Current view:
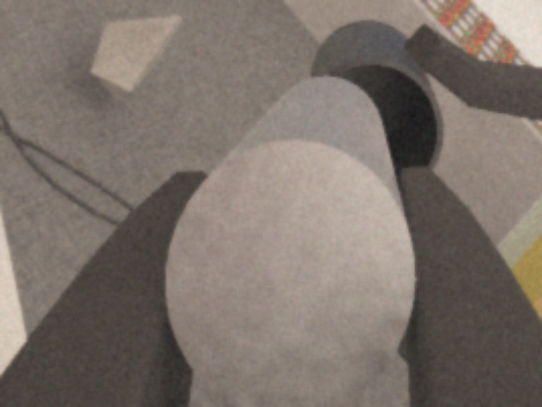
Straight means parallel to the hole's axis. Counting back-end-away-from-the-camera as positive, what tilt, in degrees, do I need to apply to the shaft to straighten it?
9.6 degrees
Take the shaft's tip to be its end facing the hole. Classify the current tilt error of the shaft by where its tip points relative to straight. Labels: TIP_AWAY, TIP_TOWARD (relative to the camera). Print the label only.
TIP_AWAY
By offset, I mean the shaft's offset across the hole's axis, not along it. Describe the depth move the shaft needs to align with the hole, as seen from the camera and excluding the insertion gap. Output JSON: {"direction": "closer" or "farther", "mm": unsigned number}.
{"direction": "farther", "mm": 2.7}
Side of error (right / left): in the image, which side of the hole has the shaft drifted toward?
Left
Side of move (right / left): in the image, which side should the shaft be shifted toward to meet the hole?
Right
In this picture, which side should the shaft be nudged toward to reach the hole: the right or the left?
It should be nudged toward the right.
